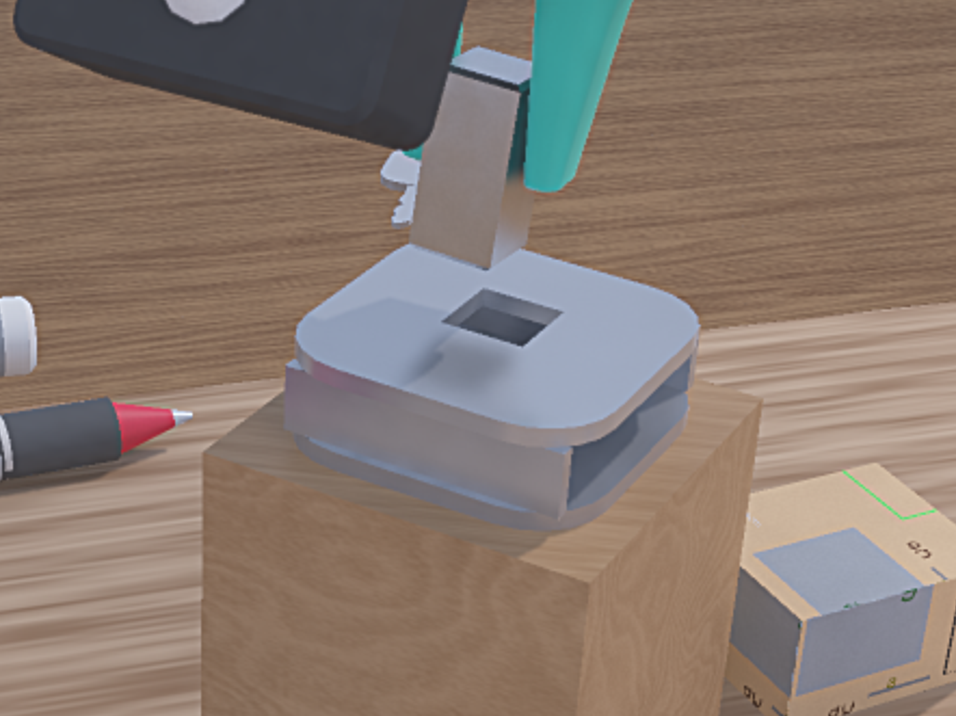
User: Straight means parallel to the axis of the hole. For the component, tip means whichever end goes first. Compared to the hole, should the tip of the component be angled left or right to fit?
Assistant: Right.
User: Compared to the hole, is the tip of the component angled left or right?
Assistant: Left.
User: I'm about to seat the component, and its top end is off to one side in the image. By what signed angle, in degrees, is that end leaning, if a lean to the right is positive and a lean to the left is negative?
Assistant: 5.2°
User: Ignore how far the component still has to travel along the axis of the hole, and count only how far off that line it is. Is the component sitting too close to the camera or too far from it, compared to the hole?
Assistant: Too far
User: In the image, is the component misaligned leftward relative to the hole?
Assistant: Yes
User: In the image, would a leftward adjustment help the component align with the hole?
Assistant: No
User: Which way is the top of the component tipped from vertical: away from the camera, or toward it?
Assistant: away
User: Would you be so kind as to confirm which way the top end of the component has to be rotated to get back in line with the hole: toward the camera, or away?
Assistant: Toward
